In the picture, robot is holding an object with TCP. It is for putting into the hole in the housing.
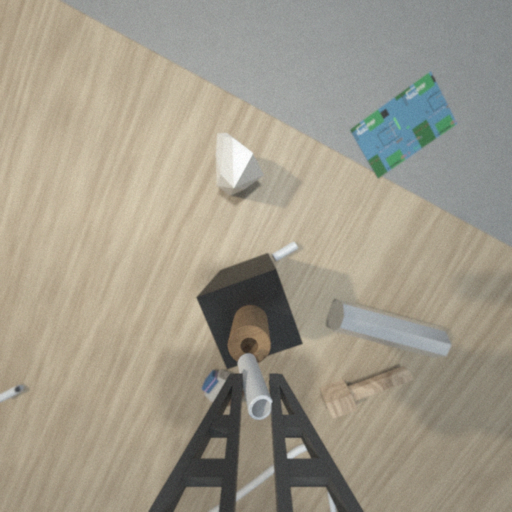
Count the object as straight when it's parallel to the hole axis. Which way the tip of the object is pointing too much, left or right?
It points too much to the left.

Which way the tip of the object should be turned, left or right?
It should be turned to the right.

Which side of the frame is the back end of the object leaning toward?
Right

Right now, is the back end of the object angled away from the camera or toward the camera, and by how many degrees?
Toward the camera, 4 degrees

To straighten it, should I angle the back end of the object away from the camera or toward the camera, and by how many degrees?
Away from the camera, 4 degrees

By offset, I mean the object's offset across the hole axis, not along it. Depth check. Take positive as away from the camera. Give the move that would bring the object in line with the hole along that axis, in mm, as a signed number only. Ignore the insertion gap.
-4.0

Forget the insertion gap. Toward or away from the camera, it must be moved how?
Toward the camera

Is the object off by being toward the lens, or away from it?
Away from the lens, 4.0 mm.
